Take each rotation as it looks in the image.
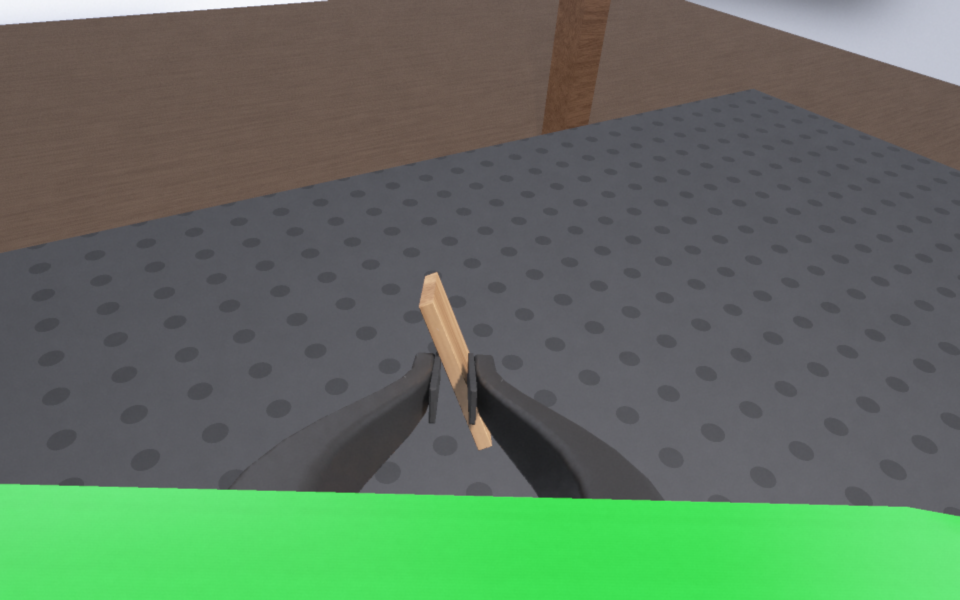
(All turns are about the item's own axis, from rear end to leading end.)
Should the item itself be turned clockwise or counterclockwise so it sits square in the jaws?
clockwise
